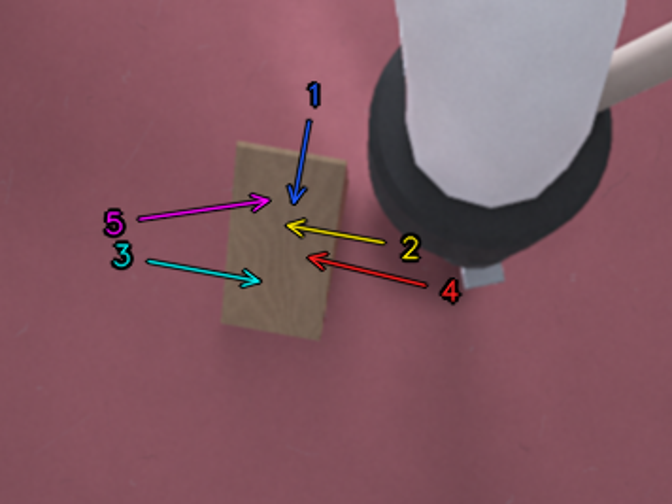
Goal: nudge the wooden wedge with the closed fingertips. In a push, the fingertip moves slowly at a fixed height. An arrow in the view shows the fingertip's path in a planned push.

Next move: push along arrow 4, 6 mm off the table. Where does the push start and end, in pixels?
From (425, 285) to (309, 257)

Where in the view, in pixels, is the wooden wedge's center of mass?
(287, 224)

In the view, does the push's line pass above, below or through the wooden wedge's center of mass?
Below it

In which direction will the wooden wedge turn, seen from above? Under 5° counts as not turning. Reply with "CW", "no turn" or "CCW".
CW
